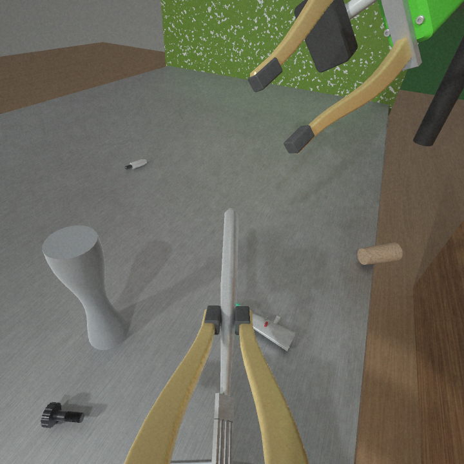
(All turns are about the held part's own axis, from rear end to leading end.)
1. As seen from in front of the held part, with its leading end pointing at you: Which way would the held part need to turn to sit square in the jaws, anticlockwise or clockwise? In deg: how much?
anticlockwise, 22 degrees
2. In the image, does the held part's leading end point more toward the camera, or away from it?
away
